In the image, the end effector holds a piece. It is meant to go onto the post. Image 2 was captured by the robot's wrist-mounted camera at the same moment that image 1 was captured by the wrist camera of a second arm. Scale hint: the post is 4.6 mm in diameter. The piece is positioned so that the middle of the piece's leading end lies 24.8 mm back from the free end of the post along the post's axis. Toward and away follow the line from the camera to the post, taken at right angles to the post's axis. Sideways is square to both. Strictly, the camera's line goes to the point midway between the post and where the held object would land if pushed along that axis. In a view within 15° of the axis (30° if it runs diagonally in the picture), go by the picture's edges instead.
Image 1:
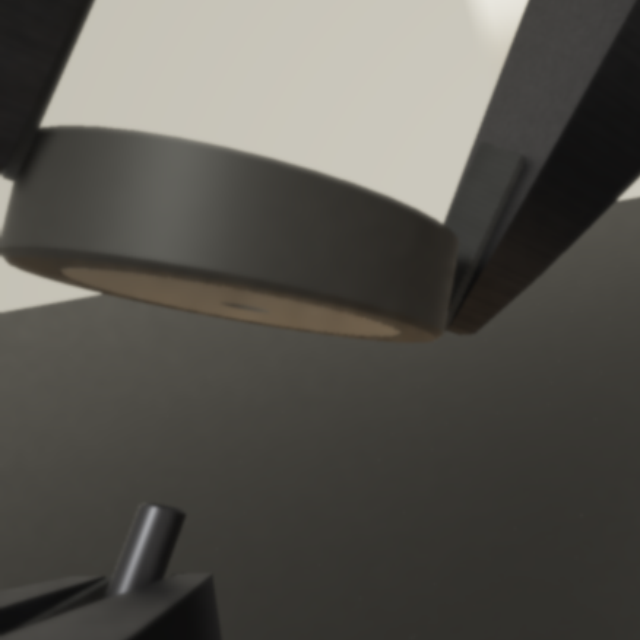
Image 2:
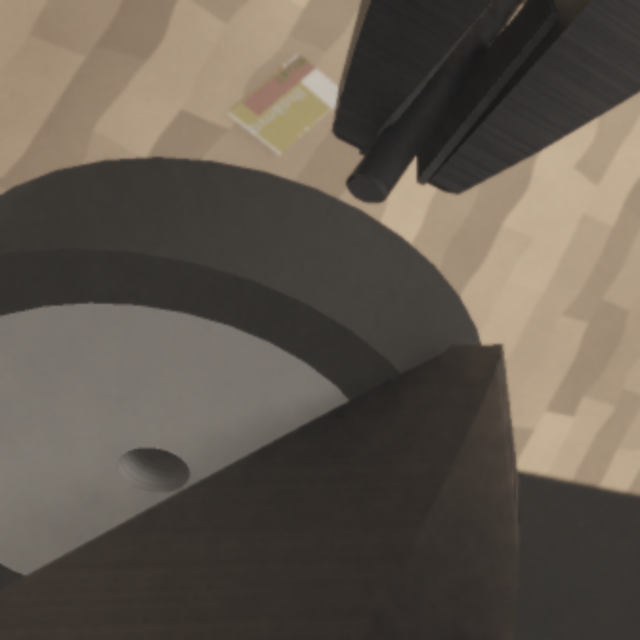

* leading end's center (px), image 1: (245, 307)
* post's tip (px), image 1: (164, 506)
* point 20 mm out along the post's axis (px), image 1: (225, 343)
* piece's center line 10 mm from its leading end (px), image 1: (261, 228)
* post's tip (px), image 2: (365, 191)
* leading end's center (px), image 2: (227, 359)
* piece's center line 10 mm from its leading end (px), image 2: (173, 441)
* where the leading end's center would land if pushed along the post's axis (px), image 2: (358, 181)
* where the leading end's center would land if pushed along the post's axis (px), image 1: (171, 507)
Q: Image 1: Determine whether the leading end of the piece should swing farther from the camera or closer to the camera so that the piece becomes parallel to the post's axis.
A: closer
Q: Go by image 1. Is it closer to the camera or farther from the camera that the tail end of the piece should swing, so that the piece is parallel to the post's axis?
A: farther
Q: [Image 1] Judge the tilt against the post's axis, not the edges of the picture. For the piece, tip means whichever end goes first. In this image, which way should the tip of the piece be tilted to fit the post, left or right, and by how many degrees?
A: Left, 8 degrees
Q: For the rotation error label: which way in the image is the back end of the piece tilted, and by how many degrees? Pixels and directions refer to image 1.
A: Left, 8°
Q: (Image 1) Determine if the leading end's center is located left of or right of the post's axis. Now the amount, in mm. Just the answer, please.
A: right, 0.7 mm
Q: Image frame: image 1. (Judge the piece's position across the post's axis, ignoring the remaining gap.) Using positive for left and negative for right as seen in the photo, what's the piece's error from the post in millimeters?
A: -0.7 mm
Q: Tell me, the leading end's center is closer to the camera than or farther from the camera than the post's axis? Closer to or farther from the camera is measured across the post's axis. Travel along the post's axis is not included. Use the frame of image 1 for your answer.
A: closer
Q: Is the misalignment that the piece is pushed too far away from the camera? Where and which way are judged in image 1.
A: No
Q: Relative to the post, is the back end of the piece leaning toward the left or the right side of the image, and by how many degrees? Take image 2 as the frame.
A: Toward the right side, 2 degrees
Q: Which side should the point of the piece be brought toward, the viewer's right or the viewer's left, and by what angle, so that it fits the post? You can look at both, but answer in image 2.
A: The viewer's right, 2°
